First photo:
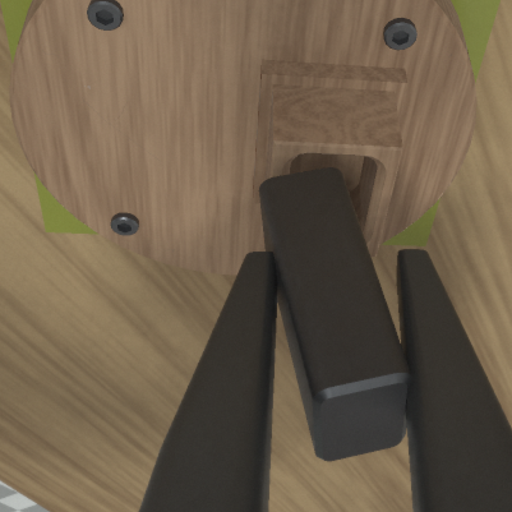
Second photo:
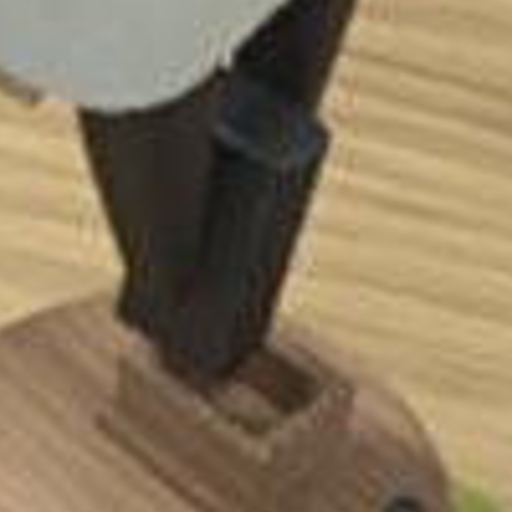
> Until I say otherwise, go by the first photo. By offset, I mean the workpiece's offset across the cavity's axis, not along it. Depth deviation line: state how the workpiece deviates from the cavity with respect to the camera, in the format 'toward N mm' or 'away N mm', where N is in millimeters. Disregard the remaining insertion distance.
toward 6.4 mm
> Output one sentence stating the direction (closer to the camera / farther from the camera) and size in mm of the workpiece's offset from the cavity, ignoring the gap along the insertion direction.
The workpiece is 6.4 mm closer to the camera.
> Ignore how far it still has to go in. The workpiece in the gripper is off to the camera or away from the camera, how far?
To the camera, 6.4 mm.
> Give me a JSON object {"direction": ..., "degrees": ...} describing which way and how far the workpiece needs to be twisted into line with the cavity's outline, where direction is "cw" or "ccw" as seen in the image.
{"direction": "cw", "degrees": 7}
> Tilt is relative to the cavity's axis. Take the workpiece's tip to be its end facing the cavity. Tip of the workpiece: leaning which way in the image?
Left
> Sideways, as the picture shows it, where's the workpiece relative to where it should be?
Too far left
